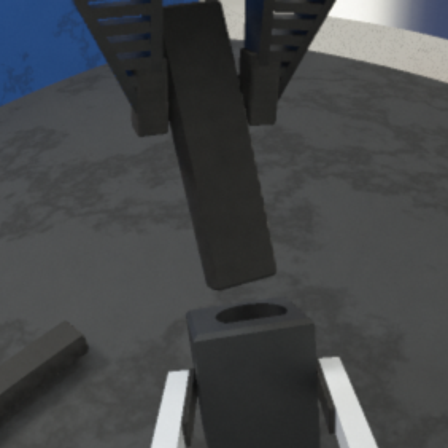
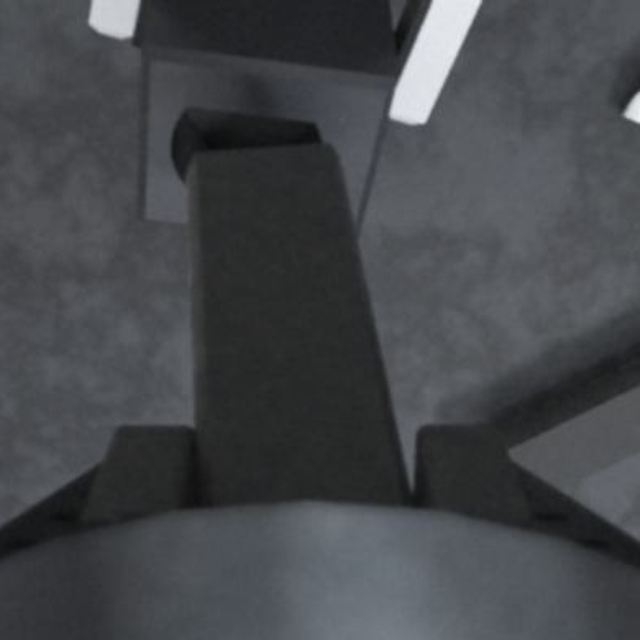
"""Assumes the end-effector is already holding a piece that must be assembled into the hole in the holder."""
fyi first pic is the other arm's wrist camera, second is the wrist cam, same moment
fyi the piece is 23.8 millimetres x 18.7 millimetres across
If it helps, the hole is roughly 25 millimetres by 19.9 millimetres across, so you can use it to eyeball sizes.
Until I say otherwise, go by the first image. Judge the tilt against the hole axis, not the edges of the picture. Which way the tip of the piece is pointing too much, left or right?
It points too much to the right.

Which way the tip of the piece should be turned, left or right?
It should be turned to the left.

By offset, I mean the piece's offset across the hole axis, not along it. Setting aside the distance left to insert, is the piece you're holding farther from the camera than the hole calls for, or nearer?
Nearer

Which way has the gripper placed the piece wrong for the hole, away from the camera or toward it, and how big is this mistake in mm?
Toward the camera, 5.0 mm.

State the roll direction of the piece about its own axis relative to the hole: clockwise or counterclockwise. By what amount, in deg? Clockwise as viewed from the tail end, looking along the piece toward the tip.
counterclockwise, 9 degrees

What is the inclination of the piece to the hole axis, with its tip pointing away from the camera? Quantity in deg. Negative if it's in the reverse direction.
1
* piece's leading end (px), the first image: (242, 280)
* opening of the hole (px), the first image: (251, 313)
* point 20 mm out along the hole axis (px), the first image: (245, 256)
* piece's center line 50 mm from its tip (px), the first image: (210, 129)
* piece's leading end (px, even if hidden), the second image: (264, 180)
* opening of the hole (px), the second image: (247, 153)
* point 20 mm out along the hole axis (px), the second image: (242, 232)
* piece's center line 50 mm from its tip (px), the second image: (296, 444)
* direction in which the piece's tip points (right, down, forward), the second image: [-0.09, -0.76, 0.64]
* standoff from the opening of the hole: 0.0130 m
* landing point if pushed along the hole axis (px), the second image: (266, 131)
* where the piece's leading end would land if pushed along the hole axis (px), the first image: (246, 318)
